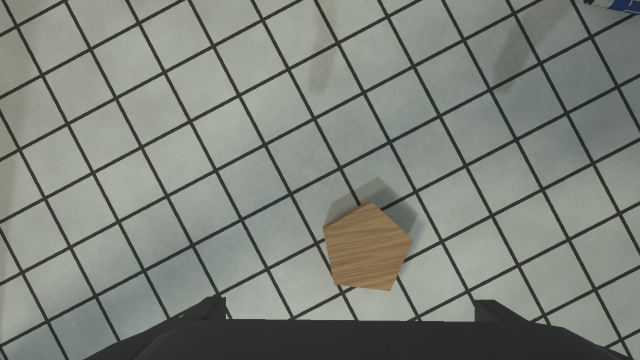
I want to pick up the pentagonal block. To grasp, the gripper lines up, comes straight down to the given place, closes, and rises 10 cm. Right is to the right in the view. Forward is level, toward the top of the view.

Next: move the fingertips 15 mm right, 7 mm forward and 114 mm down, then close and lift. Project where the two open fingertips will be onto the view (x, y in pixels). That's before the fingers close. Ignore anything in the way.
[289, 248] and [433, 249]

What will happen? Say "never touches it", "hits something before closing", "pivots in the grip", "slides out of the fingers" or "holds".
holds
